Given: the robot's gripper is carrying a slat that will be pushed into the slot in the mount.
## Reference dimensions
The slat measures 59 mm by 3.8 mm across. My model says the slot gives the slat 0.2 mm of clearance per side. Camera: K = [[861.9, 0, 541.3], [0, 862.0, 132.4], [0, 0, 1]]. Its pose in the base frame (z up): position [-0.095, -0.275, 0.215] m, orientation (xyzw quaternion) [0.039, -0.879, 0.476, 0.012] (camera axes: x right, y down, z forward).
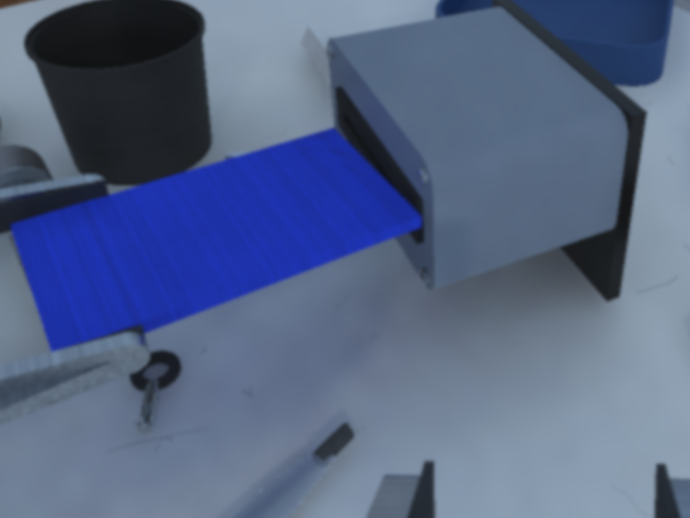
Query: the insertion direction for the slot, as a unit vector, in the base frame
[-0.84, -0.54, 0.00]
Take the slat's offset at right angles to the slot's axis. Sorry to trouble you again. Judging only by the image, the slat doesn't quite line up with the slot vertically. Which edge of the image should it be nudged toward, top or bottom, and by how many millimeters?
Top, 4.2 mm
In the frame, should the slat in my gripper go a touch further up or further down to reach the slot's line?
up
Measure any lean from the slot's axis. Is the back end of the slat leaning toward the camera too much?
Yes
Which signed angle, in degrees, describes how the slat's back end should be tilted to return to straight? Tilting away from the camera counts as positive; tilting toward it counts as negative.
+5°
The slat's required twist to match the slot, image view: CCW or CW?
CW
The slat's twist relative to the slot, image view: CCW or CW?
CCW
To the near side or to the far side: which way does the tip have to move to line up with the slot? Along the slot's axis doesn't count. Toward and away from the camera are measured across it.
far side
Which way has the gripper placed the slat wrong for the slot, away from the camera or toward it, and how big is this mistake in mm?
Toward the camera, 10.2 mm.
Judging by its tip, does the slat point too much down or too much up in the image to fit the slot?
up
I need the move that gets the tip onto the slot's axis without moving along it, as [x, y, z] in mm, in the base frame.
[5.8, -8.9, -2.7]
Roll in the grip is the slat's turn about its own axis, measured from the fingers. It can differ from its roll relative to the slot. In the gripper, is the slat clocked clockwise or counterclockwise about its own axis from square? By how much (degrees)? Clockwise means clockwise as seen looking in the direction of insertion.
counterclockwise, 4°
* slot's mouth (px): (373, 159)
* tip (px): (375, 173)
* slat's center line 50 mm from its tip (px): (211, 228)
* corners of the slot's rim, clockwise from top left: (342, 109), (408, 206), (409, 217), (342, 120)
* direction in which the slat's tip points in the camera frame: [0.81, -0.28, 0.52]
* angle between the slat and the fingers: 6°
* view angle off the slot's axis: 75°
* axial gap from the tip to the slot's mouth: 3.3 mm
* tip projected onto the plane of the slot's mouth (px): (385, 170)
